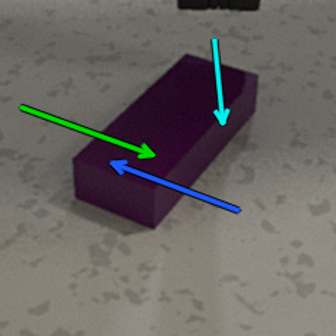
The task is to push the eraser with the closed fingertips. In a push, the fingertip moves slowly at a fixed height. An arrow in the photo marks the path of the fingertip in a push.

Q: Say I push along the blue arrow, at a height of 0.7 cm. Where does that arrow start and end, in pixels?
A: From (237, 210) to (112, 163)

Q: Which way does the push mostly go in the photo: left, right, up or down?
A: left

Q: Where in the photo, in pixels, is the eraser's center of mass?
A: (171, 133)

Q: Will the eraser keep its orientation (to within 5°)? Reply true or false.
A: false
